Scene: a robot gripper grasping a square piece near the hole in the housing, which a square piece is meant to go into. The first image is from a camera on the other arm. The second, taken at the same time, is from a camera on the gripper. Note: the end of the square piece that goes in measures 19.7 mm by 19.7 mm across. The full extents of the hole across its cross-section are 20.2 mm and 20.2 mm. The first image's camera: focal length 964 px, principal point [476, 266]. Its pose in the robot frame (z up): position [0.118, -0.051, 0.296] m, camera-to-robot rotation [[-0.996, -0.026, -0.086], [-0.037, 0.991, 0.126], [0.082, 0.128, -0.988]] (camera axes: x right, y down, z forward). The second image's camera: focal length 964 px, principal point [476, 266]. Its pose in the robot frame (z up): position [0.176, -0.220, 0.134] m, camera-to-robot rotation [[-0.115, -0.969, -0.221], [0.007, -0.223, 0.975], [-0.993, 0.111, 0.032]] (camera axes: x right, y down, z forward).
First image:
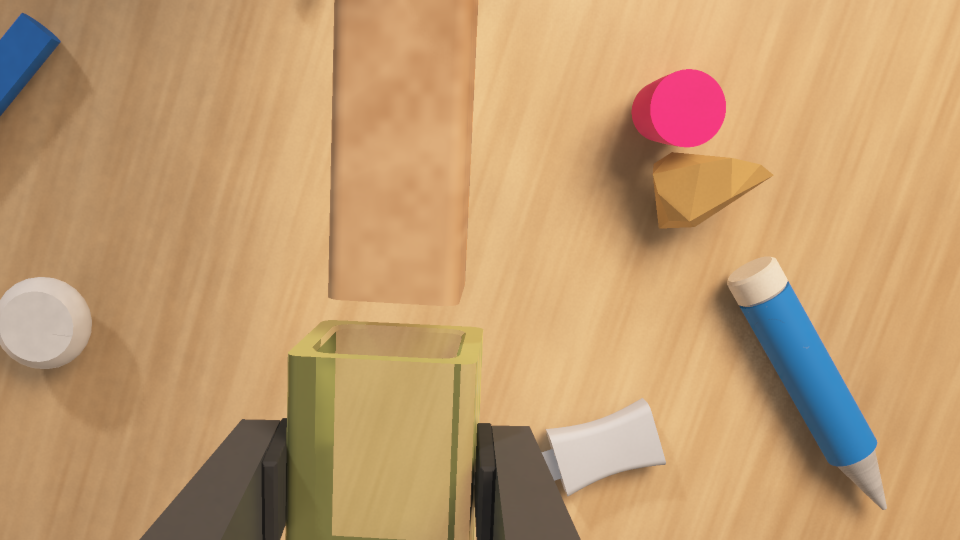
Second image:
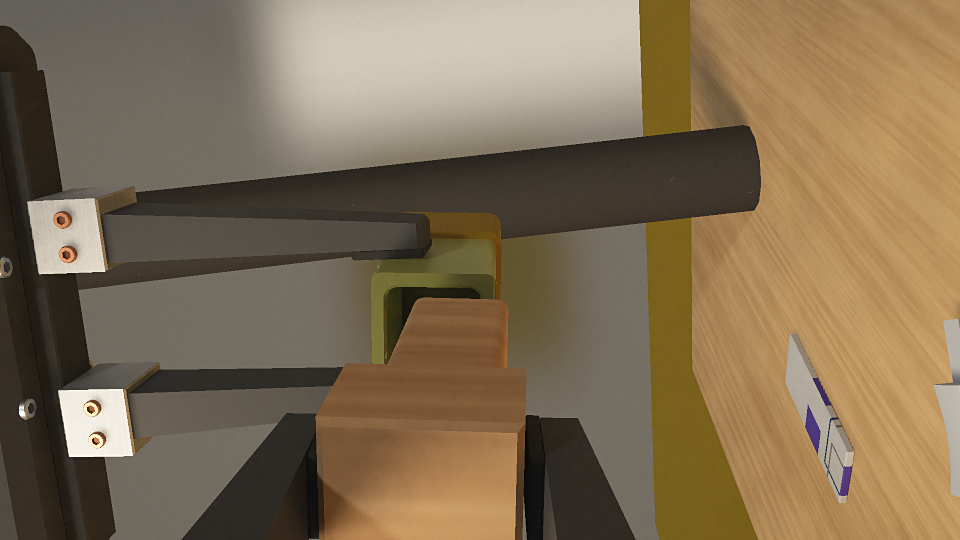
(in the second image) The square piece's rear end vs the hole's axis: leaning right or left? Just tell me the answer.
Left
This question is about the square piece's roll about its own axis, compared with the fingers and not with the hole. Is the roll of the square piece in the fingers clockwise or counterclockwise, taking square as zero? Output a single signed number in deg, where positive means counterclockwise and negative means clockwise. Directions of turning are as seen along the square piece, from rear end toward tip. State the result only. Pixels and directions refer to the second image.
0
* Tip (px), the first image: [399, 289]
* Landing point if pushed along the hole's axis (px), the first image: [398, 332]
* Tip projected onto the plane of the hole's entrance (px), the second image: [461, 334]
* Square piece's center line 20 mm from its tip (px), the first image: [404, 162]
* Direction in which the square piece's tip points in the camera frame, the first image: [-0.05, 0.98, 0.18]
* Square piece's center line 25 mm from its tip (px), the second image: [450, 386]
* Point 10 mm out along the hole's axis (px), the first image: [394, 275]
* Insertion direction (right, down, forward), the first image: [-0.04, 0.99, 0.13]
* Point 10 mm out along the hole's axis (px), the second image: [430, 347]
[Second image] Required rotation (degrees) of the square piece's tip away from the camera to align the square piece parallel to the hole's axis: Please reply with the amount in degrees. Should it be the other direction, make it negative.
1
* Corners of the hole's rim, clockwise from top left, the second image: [386, 287], [481, 288], [479, 378], [387, 377]
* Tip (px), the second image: [460, 344]
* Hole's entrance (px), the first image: [392, 340]
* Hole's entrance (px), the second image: [433, 333]
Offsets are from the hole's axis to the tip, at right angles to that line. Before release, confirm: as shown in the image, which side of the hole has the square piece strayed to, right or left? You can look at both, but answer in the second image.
Right
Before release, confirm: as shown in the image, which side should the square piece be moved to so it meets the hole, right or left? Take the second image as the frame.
Left
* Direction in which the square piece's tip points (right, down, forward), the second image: [0.06, -0.23, 0.97]
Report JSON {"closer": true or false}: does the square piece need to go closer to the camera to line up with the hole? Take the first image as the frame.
{"closer": true}
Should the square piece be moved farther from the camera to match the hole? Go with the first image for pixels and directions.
No
